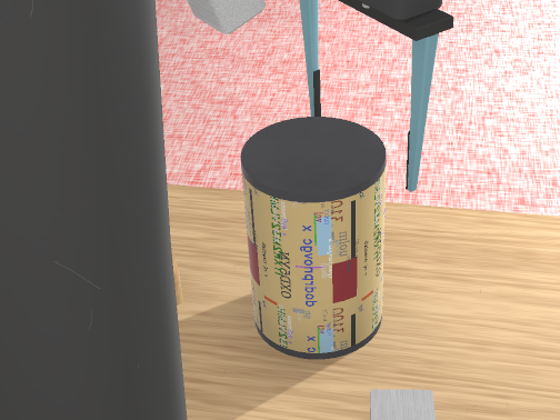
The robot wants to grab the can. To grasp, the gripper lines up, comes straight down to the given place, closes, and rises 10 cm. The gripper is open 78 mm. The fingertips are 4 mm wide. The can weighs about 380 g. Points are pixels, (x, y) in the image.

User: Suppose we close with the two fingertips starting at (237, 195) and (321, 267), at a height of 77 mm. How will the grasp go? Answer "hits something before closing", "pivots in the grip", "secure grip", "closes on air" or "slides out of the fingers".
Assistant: slides out of the fingers
